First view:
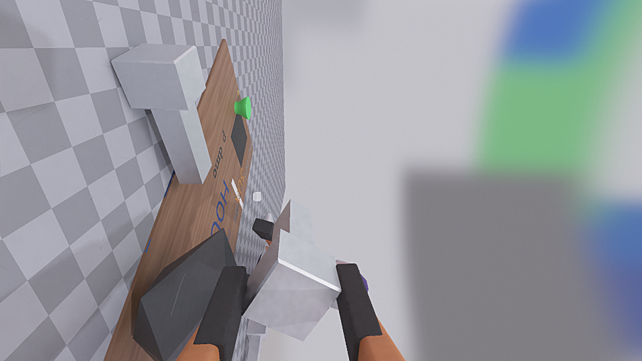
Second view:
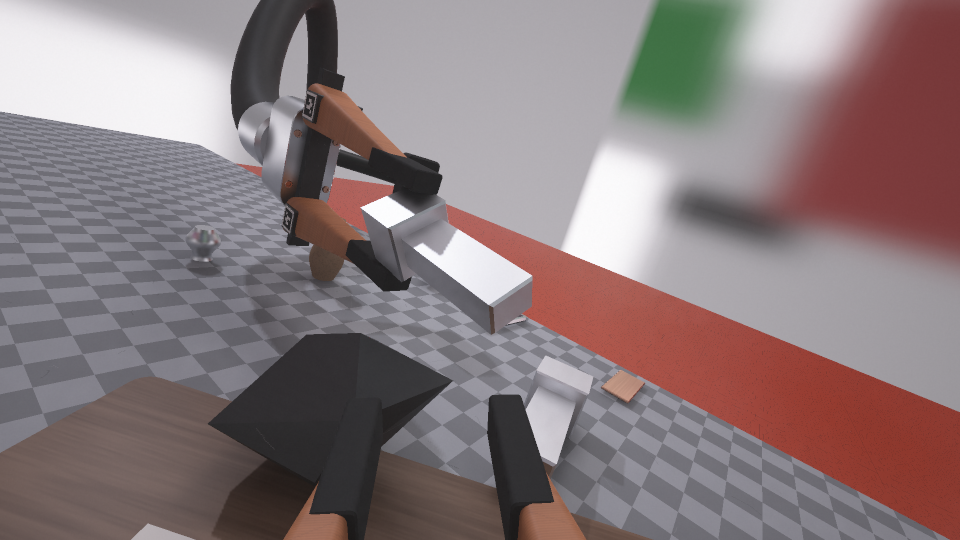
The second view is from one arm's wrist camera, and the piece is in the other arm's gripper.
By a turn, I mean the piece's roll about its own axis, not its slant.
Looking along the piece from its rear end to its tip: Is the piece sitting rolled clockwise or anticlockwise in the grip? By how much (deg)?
31 degrees clockwise
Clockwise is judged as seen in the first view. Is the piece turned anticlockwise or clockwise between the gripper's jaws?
clockwise
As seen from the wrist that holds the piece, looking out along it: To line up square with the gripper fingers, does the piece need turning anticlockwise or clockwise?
anticlockwise
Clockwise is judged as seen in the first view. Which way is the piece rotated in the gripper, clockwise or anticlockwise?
clockwise
